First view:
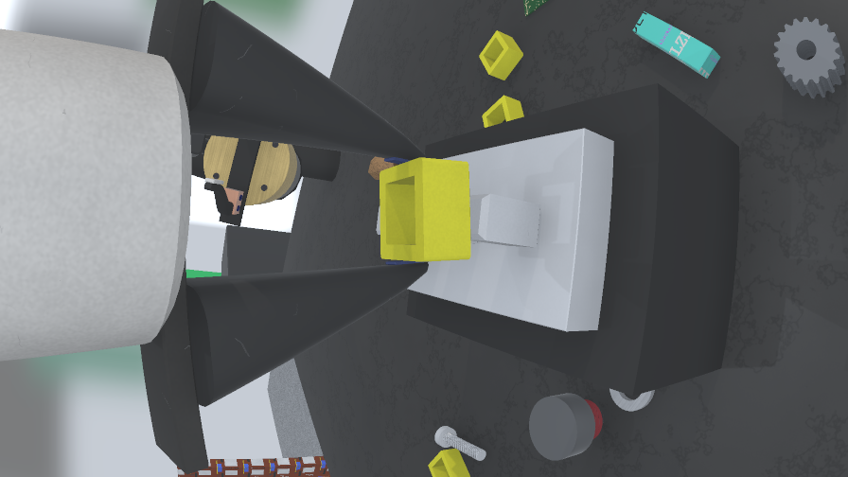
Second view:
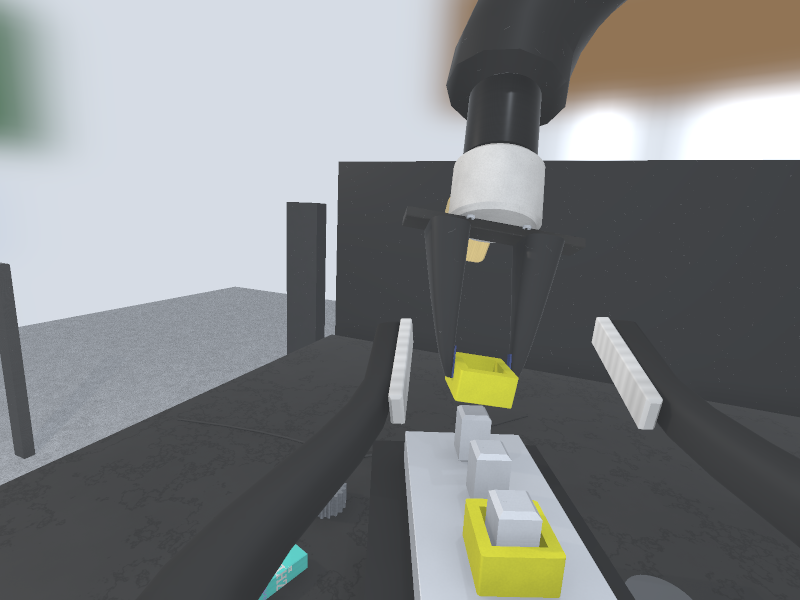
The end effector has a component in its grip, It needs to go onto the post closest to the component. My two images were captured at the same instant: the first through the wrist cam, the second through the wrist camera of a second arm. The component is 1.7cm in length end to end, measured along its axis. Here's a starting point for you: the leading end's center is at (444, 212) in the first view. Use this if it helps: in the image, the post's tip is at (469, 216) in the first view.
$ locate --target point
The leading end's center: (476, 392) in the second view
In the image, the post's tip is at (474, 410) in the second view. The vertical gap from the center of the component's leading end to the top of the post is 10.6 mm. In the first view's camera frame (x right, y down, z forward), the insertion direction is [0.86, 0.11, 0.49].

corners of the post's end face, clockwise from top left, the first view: (461, 200), (481, 198), (478, 233), (458, 233)
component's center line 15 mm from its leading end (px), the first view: (405, 212)
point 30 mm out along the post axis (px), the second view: (478, 359)
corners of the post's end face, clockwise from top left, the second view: (461, 404), (482, 405), (487, 415), (465, 414)
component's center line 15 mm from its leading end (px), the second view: (481, 367)
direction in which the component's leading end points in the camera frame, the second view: [-0.17, 0.97, 0.19]
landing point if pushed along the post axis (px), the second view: (474, 410)
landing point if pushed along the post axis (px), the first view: (469, 217)

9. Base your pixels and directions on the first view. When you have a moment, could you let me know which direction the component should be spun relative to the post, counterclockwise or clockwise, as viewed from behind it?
Clockwise

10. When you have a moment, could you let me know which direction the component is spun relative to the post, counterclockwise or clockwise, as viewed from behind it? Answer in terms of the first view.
Counterclockwise

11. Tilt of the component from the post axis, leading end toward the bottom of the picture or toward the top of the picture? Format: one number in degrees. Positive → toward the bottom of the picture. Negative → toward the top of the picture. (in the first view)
-7

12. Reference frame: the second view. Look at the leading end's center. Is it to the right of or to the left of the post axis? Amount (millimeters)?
right, 0.3 mm

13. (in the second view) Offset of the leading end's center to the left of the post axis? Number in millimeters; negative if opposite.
-0.3
